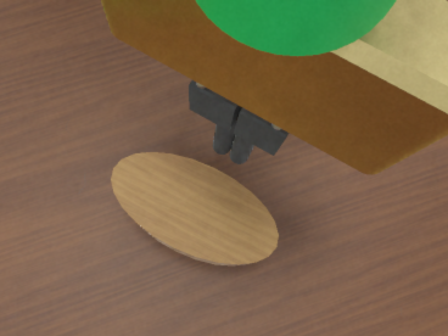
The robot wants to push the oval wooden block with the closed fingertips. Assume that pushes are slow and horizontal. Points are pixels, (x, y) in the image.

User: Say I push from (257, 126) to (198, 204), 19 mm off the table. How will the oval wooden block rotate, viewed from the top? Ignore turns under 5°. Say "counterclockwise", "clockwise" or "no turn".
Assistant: no turn

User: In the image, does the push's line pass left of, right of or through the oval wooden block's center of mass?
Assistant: Through it

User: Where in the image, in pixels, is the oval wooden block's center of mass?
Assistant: (193, 212)

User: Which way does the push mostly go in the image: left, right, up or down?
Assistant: down
